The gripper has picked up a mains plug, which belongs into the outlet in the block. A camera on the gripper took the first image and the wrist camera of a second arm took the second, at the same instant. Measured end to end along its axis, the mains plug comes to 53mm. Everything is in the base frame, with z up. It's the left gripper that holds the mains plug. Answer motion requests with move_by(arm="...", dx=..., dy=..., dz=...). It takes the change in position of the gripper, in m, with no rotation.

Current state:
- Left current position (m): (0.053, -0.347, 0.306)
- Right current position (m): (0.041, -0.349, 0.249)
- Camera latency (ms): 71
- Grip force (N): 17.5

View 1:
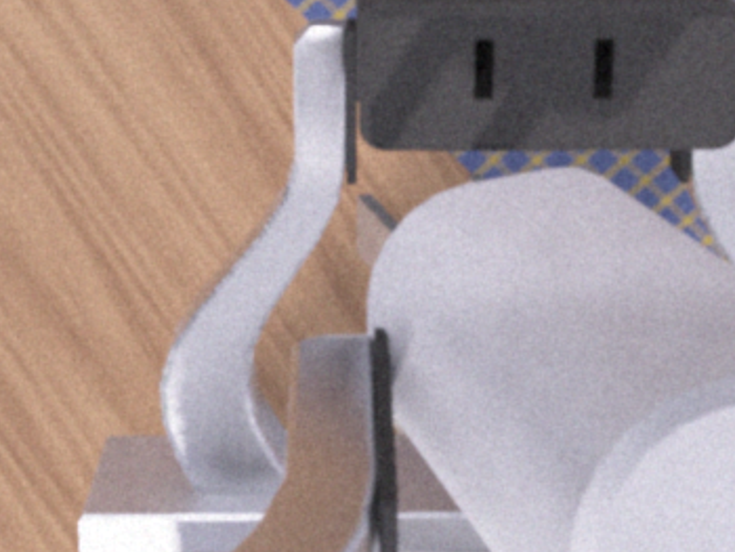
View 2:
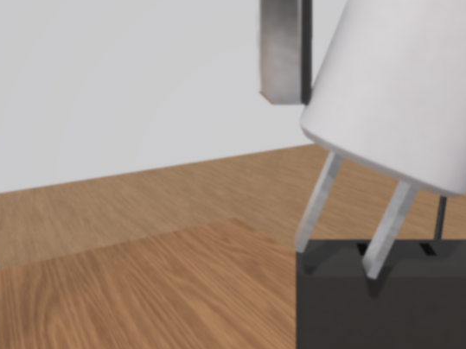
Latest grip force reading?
17.5 N
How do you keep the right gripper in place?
move_by(arm="right", dx=0.000, dy=0.000, dz=0.000)
